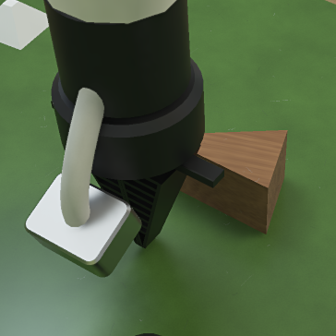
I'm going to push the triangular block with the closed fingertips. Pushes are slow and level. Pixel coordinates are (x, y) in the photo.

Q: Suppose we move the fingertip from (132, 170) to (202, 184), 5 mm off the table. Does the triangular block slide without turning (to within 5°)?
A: Yes.
